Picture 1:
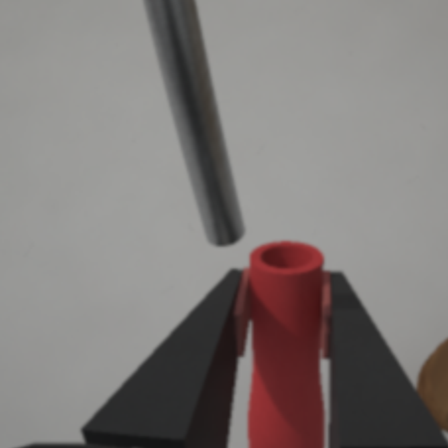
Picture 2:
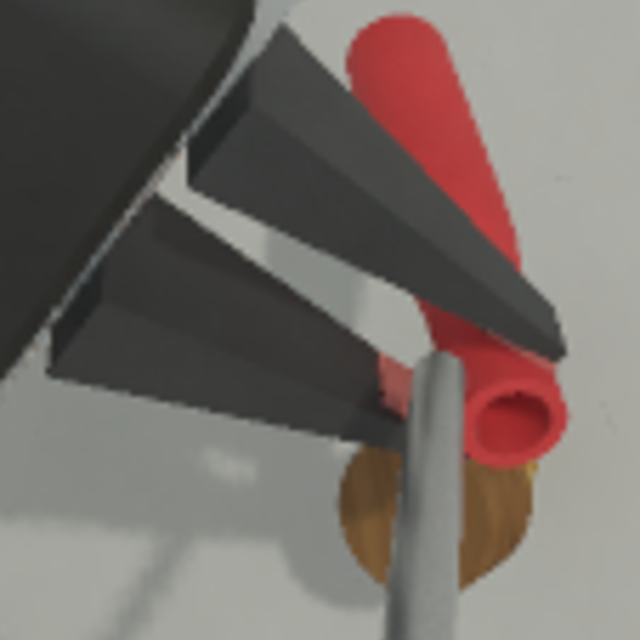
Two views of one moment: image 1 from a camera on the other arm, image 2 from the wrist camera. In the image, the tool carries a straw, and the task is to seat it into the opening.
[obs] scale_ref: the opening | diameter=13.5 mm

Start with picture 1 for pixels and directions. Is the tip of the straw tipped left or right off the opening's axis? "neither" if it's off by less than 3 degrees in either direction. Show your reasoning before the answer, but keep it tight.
Tip at [225, 232]
30 mm back along its center line: [192, 101]
If it were straight, that would be at [221, 81]
The difference has a component of 24.7 px left
At about 5.65 px/mm, that's 24.7 / 5.65 = 4.4 mm
Its back end leans asin(4.4 / 30) = 8° that way, so its tip points right
=> right
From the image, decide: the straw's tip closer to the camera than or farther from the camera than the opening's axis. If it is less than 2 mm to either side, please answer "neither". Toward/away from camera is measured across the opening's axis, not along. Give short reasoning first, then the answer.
Picture 1: tip at [225, 232], opening at [286, 256]
Picture 2: tip at [439, 376], opening at [512, 423]
Let g be the gap along the axis, d the offset away from picture 1's camera, and s the offset to the right in picture 1
s ≈ -13.6 mm
In picture 1 it looks 4.6 mm out along the axis: 0.9 g + 0.44 d + 0.02 s = 4.6
In picture 2 it looks -8.2 mm across the axis (right is positive): 0.67 d - 0.75 s = -8.2
Solving: g = 18.8 mm, d = -27.5 mm
=> closer
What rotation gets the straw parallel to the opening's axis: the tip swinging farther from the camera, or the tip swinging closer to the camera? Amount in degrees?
closer, 19 degrees
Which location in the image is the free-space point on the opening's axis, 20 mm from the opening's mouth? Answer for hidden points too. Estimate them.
[287, 181]
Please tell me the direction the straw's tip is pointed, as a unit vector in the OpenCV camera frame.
[0.10, 0.75, 0.66]
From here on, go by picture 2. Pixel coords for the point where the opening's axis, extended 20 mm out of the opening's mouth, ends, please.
[537, 502]
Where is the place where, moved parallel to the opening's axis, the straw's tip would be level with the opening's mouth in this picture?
[419, 303]
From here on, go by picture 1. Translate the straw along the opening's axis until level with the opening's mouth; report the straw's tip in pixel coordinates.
[229, 314]
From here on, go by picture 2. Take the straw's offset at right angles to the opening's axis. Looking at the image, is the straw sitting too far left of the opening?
Yes
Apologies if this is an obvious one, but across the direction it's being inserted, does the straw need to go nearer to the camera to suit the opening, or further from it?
further
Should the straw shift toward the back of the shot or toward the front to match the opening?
Toward the back
